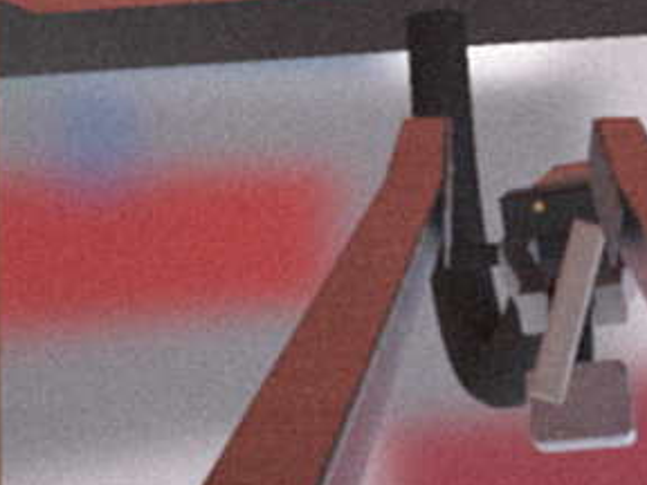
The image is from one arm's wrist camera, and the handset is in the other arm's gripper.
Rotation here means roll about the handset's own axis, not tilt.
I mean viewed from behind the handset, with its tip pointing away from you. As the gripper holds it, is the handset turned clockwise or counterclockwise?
counterclockwise
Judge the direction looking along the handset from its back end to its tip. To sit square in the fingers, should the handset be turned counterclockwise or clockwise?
clockwise
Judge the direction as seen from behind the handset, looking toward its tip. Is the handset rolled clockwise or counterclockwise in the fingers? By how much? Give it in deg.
counterclockwise, 22.2°
